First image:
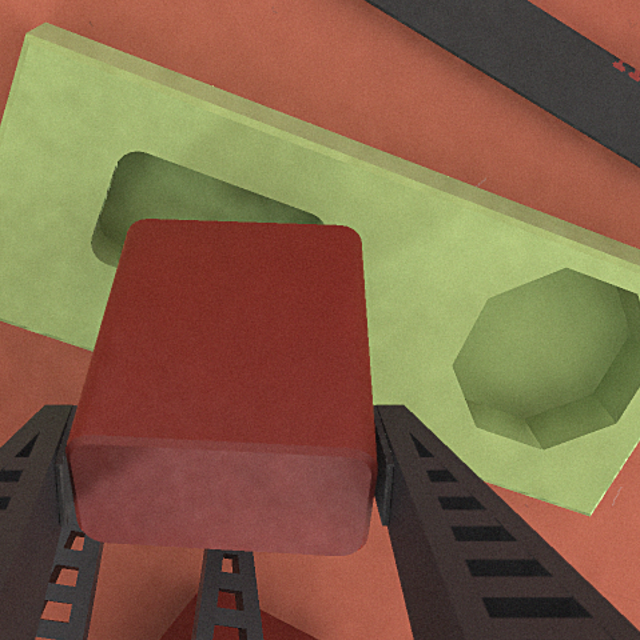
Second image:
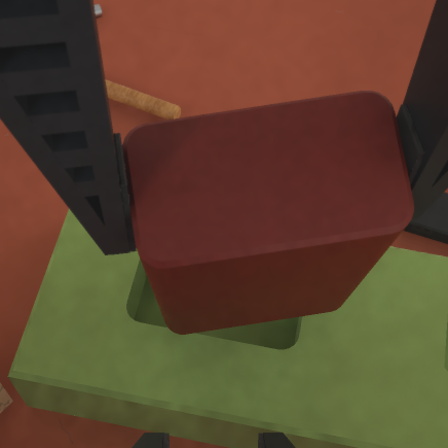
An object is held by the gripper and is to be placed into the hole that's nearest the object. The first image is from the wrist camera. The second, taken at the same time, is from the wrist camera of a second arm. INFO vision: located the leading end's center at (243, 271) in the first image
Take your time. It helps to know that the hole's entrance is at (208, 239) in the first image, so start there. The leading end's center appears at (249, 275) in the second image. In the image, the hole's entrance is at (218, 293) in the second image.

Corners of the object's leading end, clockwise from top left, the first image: (130, 219), (358, 227), (349, 320), (139, 312)
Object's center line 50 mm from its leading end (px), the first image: (225, 450)
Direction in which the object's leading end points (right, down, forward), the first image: [0.08, -0.63, 0.77]
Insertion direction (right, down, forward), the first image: [0.00, -0.40, 0.92]
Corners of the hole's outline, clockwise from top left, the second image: (145, 238), (310, 269), (296, 353), (121, 318)
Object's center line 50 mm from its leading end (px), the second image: (262, 200)
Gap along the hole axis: 12.3 mm
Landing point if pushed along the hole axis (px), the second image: (246, 299)
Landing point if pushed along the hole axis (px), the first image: (242, 252)
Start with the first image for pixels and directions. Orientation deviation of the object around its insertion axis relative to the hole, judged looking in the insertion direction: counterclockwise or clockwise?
counterclockwise
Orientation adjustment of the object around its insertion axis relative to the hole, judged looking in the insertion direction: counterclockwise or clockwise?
clockwise
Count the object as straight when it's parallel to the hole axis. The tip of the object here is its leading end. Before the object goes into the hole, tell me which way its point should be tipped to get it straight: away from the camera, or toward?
Away
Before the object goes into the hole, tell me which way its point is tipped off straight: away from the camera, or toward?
Toward
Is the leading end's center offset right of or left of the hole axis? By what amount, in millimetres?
Right, 7.5 mm
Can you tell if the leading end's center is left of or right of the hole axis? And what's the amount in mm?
Right, 7.5 mm
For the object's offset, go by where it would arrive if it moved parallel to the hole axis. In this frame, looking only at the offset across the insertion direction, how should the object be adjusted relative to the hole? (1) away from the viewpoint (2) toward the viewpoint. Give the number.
2
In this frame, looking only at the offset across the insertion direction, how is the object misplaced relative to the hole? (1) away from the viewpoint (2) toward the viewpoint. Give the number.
1
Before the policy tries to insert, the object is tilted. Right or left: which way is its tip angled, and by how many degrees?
Right, 4 degrees
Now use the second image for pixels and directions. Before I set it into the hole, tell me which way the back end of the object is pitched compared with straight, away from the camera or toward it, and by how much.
Toward the camera by 16°
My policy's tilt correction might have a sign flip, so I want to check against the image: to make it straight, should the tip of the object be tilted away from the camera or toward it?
The tip should be tilted toward the camera.
